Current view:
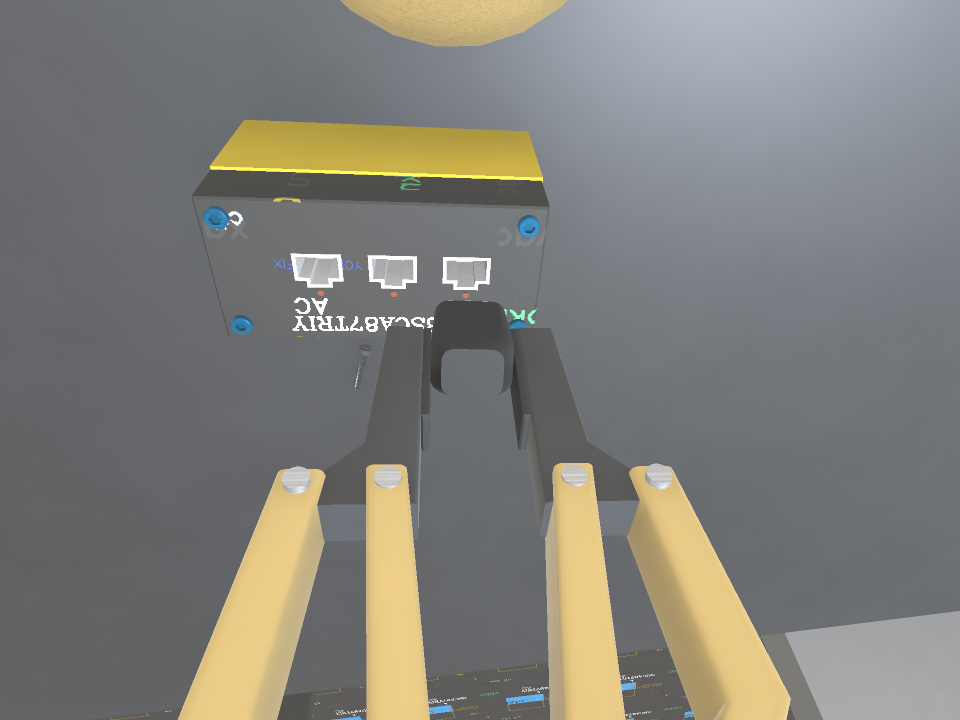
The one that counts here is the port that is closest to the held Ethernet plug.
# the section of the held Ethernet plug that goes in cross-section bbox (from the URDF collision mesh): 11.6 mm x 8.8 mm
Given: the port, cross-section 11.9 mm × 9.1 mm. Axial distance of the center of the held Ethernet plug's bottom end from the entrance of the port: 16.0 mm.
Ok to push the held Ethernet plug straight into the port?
No. Swing the held Ethernet plug's back end 19 degrees further from the camera, pivoting on its tip. Shift the held Ethernet plug 4 mm nearer to the camera. Then push it straight in.
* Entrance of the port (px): (466, 270)
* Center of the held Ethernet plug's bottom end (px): (468, 311)
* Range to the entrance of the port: 18.2 cm
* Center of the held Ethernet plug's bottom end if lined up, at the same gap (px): (468, 301)
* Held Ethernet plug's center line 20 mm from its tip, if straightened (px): (471, 357)
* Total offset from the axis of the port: 4 mm
